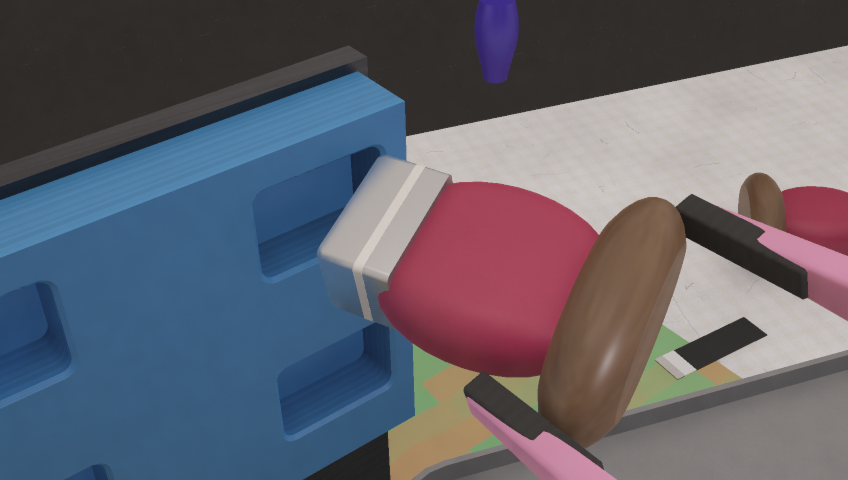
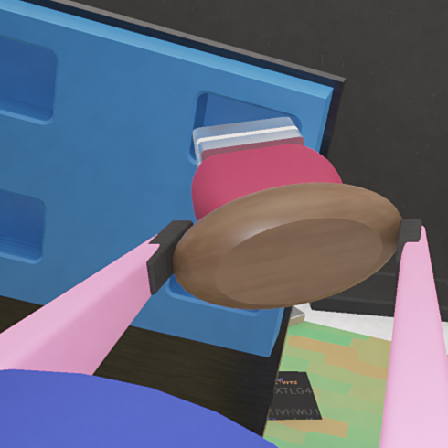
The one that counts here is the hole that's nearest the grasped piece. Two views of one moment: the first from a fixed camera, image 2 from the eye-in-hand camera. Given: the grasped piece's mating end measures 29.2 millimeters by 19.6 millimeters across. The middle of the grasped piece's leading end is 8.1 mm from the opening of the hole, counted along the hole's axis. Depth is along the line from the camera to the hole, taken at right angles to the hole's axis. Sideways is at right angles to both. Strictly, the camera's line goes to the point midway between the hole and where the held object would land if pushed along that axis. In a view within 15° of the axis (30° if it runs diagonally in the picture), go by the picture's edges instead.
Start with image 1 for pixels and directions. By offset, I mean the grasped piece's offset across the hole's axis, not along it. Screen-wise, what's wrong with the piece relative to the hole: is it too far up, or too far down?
It's too far up on the screen.
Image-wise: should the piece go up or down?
Down
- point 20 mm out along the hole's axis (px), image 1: [378, 258]
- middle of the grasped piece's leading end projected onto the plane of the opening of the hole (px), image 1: [334, 211]
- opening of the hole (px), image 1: [324, 214]
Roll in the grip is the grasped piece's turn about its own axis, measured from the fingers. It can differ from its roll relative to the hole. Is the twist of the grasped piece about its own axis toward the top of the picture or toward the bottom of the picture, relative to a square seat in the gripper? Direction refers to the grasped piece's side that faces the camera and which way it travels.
up
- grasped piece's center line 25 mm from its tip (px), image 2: [263, 187]
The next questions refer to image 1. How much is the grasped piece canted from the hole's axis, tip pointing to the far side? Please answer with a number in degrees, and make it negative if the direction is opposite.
-19
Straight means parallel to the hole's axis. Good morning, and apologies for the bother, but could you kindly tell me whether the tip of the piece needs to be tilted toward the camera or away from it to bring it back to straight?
Away
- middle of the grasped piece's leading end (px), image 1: [355, 228]
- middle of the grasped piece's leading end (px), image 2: [244, 150]
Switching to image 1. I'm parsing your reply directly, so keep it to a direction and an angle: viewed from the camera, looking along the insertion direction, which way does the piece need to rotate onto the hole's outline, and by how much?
clockwise 16°
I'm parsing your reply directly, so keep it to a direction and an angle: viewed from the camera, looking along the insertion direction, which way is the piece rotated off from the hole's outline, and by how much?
counterclockwise 16°
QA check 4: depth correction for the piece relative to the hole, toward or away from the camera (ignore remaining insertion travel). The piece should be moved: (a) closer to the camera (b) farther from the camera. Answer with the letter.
a
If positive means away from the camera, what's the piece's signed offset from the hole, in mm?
+1.9 mm
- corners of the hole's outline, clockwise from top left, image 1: [253, 197], [382, 144], [386, 228], [265, 283]
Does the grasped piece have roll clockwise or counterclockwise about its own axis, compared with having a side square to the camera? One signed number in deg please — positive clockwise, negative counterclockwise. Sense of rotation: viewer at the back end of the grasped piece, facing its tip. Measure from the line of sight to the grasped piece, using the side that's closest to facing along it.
32
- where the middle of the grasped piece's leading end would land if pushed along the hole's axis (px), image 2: [251, 143]
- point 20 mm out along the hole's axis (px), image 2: [226, 157]
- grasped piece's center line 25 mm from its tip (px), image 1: [462, 265]
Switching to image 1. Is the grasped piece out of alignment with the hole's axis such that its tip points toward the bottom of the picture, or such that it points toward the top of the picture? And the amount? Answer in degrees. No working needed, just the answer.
19° down
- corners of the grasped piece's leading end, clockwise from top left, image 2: [193, 128], [287, 116], [291, 170], [202, 184]
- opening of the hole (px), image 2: [243, 139]
